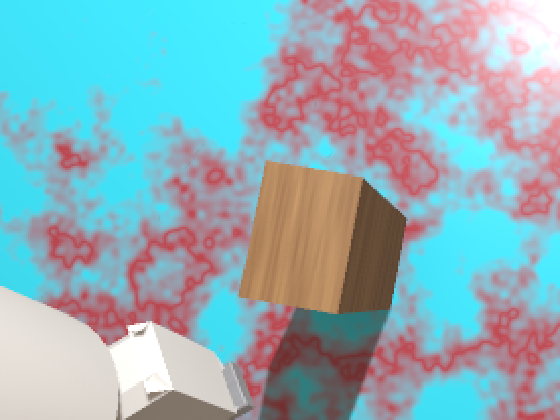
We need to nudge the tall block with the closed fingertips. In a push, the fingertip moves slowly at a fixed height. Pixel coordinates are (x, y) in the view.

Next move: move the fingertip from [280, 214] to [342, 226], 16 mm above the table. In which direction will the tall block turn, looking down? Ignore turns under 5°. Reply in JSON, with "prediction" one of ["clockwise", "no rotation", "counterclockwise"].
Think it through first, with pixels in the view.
In the view, it goes mostly right.
The center of mass is at [340, 249]. Projected to the push's height, it's at [359, 256].
The push's line passes above the center of mass.
Pushing right, above the center of mass, turns it clockwise.
Answer: {"prediction": "clockwise"}
